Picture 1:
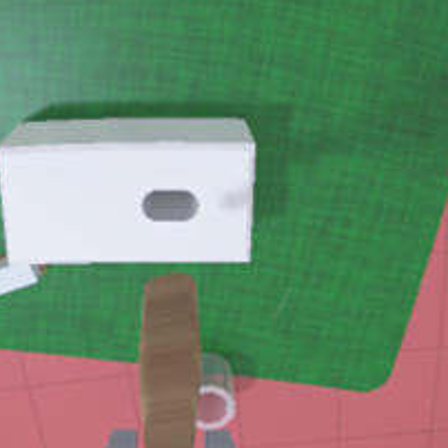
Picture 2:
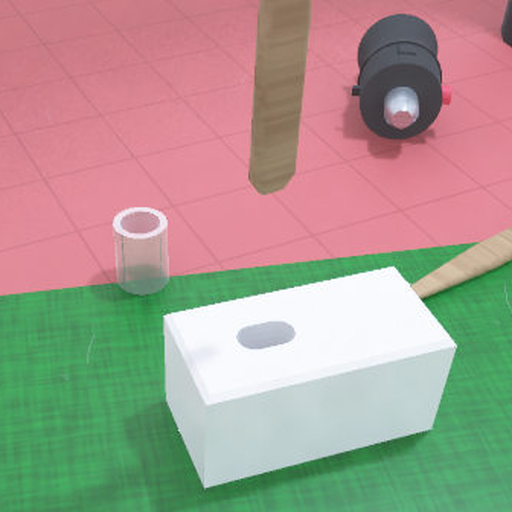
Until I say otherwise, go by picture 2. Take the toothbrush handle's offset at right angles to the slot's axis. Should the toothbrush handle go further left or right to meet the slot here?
right

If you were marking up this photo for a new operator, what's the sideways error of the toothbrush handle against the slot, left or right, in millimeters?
Left, 2.0 mm

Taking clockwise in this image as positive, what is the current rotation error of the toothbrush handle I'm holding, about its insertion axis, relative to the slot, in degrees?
-11.1°

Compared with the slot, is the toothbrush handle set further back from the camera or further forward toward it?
Further back

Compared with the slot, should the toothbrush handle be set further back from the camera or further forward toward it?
Further forward

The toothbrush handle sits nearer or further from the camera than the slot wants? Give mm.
Further, 4.3 mm.
